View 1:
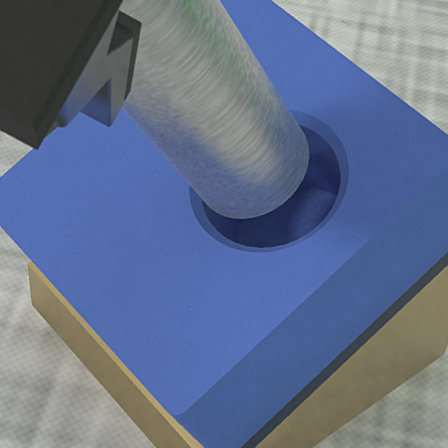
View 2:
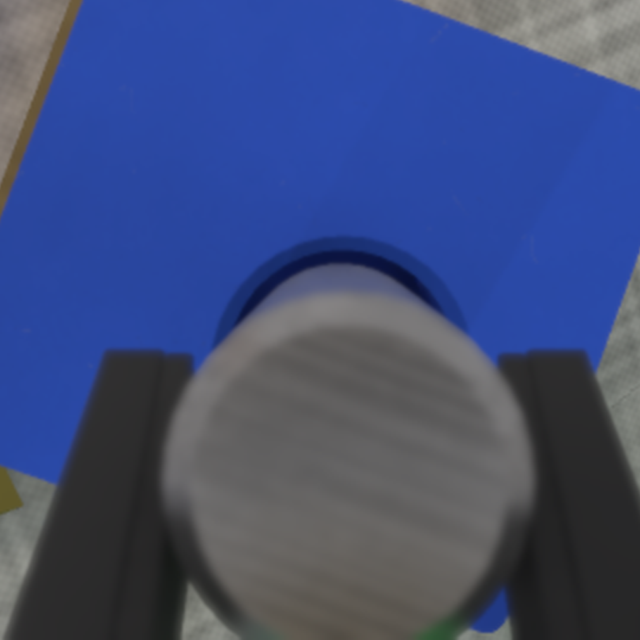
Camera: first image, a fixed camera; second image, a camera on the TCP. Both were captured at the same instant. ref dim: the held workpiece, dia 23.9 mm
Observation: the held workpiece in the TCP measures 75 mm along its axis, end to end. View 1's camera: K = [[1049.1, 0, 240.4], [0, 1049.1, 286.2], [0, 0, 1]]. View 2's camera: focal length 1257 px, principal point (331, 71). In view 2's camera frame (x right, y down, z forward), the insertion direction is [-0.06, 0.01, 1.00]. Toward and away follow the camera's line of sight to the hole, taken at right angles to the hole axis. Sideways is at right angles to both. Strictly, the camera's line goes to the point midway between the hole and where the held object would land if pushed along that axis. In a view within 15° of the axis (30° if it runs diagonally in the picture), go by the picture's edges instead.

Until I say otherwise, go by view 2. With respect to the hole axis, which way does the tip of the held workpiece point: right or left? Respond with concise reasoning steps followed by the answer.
Tip at (340, 362)
50 mm back along its center line: (344, 424)
If it were straight, that would be at (383, 498)
The difference has a component of 38.5 px left
At about 12.05 px/mm, that's 38.5 / 12.05 = 3.2 mm
Its tail end leans asin(3.2 / 50) = 4° that way, so its tip points right
Final answer: right
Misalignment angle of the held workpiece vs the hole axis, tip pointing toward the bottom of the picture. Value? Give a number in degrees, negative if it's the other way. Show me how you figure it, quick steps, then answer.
Tip at (340, 362)
50 mm back along its center line: (344, 424)
If it were straight, that would be at (383, 498)
The difference has a component of 72.6 px toward the top of the picture
At about 12.12 px/mm, that's 72.6 / 12.12 = 6.0 mm
Its tail end leans asin(6.0 / 50) = 7° that way, so its tip points toward the bottom of the picture
Final answer: +7
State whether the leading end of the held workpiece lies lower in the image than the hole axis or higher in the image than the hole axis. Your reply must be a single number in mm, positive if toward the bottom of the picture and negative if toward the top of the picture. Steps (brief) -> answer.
Tip at (340, 362), hole at (342, 368)
Gap along the axis ≈ 3.7 mm
Pushed straight in, it lands at (338, 355)
Its miss has a component of 12.7 px toward the top of the picture
Scale that way ≈ 8.0 px/mm
Offset = 12.7 / 8.0 = 1.6 mm
Final answer: -1.6
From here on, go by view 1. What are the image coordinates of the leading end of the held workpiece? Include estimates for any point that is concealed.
(255, 169)
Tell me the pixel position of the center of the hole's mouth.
(267, 178)
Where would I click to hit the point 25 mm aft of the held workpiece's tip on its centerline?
(205, 102)
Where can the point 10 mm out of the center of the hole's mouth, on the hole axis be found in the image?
(256, 153)
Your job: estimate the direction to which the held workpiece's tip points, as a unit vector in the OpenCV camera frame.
[0.37, 0.38, 0.85]
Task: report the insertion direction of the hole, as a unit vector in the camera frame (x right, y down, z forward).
[0.24, 0.40, 0.88]
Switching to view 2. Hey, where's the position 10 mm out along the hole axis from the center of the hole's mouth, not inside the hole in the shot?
(349, 387)
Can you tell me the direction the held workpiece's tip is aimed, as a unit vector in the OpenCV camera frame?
[0.00, 0.13, 0.99]
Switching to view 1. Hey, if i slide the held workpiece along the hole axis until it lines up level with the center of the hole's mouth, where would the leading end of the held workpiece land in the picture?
(259, 178)
